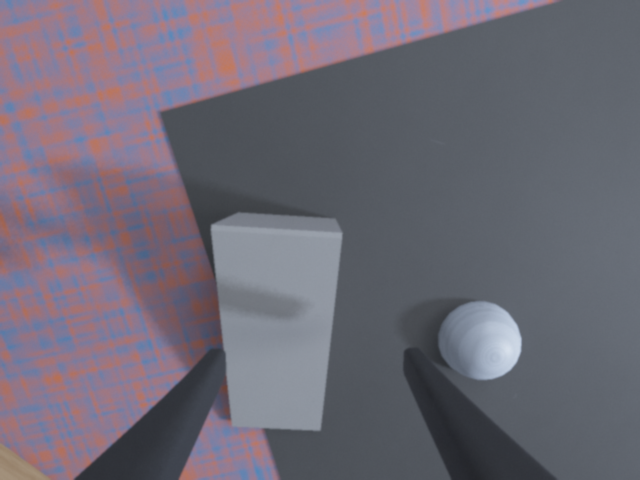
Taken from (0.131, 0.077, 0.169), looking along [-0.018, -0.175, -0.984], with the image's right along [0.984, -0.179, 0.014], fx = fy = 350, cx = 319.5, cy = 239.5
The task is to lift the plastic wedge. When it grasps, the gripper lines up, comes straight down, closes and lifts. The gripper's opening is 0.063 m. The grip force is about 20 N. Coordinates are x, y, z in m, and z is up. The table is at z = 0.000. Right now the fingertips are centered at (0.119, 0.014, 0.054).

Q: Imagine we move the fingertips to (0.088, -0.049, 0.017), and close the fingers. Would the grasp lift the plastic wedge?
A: No

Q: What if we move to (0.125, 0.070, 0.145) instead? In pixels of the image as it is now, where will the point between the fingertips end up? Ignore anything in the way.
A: (255, 290)
